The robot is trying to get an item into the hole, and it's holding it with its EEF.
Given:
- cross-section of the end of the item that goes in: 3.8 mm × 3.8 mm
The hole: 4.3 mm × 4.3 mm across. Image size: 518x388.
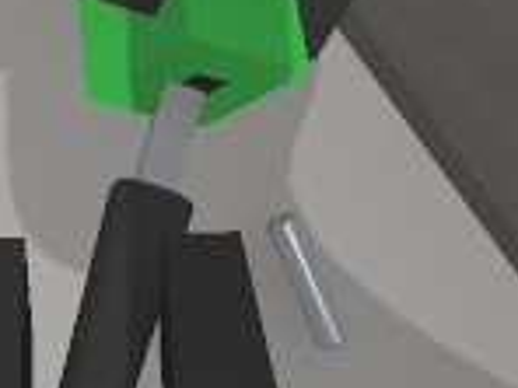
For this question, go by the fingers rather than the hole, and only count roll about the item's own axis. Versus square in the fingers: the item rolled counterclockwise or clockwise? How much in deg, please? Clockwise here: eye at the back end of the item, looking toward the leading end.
Unclear from this view: somewhere between 36° clockwise and 6° counterclockwise. I'd look again from closer, or from another side.
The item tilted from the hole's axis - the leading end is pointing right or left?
Right
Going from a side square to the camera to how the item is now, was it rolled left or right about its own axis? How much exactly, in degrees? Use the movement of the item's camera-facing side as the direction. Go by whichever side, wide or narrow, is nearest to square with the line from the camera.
Can't tell exactly from this view: probably between 29° left and 12° right. I'd look again from closer, or from another side.
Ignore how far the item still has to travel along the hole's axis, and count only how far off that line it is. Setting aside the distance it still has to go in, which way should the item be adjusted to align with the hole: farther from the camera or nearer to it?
Farther
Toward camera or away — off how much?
1.9 mm toward the camera.
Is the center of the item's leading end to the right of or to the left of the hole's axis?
Left
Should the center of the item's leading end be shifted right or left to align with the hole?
Right
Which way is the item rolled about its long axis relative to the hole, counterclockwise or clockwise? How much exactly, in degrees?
Can't tell exactly from this view: somewhere between 19° counterclockwise and 61° counterclockwise. I'd look again from closer, or from another side.
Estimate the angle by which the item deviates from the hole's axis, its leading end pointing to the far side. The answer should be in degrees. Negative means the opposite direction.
5
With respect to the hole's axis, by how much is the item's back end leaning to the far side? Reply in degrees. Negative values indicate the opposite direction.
-5
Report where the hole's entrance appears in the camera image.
[197, 86]
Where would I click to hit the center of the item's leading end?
[181, 93]
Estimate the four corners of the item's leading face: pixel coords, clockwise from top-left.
[166, 79], [204, 92], [196, 107], [159, 94]
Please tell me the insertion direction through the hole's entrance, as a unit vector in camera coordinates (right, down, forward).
[-0.09, -0.85, 0.52]
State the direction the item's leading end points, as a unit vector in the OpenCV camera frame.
[0.29, -0.80, 0.53]
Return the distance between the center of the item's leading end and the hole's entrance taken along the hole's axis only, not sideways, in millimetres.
1.3 mm
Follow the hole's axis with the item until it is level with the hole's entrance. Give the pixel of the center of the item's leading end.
[180, 81]
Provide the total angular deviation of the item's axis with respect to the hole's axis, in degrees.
22°
